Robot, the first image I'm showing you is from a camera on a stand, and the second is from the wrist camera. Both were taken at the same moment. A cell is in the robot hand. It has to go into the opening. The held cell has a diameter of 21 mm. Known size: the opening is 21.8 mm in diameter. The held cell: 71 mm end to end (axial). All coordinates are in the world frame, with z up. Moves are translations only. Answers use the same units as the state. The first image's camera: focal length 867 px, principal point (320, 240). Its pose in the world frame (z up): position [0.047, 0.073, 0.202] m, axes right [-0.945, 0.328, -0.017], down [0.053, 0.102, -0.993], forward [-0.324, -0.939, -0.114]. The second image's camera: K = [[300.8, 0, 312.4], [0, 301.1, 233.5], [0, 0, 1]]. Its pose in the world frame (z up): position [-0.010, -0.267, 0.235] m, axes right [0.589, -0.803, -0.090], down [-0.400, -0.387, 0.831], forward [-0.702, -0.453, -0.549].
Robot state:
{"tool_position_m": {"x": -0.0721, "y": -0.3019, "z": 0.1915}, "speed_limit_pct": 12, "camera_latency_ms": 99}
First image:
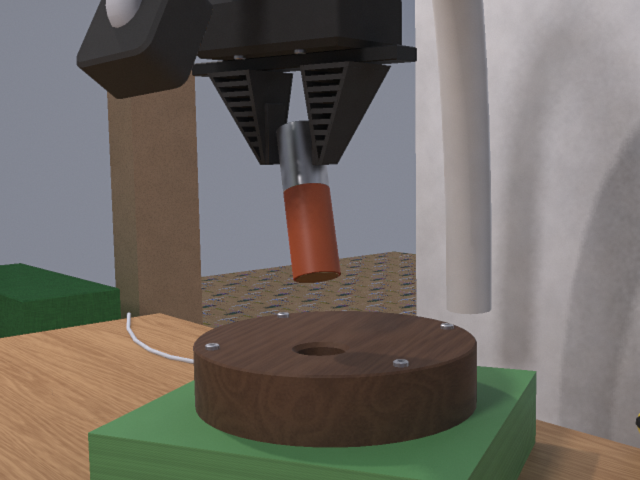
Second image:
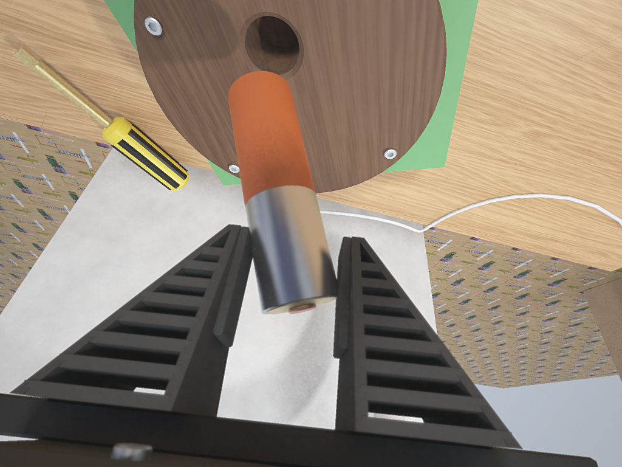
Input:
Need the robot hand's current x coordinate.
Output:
-0.0721

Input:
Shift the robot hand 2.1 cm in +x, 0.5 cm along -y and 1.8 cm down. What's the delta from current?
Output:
{"x": 0.0210, "y": -0.0050, "z": -0.0180}
